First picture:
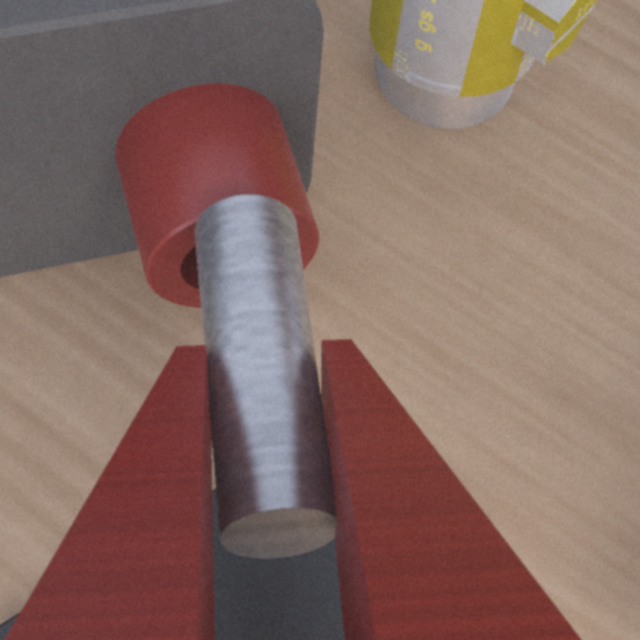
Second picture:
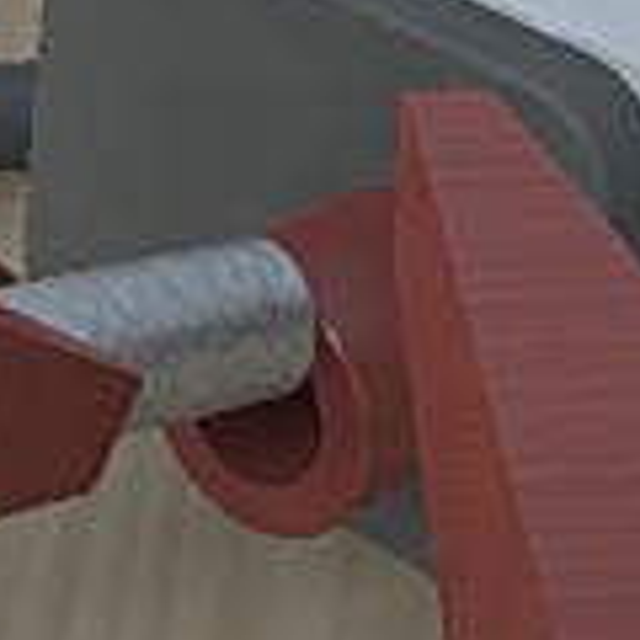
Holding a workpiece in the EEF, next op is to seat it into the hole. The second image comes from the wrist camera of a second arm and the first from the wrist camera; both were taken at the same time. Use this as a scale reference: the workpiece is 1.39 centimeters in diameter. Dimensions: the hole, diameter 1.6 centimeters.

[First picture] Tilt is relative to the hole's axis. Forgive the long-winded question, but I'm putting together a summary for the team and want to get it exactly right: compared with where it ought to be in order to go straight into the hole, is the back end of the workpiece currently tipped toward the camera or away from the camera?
Toward
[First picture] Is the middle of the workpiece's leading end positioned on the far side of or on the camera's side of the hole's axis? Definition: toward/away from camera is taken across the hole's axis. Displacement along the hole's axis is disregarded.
Camera's side
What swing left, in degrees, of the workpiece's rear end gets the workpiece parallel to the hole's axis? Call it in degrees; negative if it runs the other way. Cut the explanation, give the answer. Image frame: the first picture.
-8
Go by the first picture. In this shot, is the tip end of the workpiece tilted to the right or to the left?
It's tilted to the right.
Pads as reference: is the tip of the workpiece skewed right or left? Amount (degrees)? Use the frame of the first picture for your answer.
Left, 3 degrees
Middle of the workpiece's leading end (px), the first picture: (245, 229)
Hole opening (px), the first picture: (234, 260)
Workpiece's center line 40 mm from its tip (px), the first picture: (275, 491)
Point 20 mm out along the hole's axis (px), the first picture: (269, 380)
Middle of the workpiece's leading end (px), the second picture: (260, 316)
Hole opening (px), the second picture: (251, 403)
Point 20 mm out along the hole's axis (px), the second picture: (93, 488)
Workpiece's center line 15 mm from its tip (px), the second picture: (122, 349)
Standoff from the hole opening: 1.9 mm
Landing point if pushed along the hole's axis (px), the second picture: (275, 309)
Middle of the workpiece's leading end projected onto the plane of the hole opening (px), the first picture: (242, 218)
